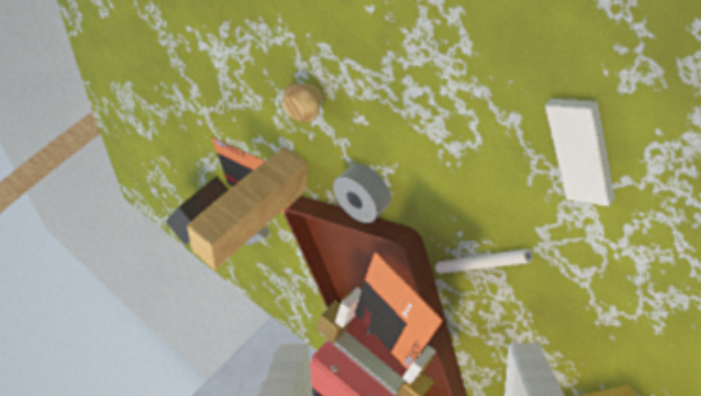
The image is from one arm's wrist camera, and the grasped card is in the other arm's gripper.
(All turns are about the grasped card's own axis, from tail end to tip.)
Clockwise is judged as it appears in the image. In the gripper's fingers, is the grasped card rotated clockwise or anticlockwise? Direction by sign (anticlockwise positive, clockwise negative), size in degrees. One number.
-7.4

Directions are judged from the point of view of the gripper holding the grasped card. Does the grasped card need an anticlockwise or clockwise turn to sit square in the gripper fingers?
Clockwise

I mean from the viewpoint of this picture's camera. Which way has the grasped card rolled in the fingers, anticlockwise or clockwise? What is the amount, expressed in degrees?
7.4 degrees clockwise

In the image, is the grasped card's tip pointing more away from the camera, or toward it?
Toward

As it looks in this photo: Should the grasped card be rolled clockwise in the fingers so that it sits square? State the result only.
No
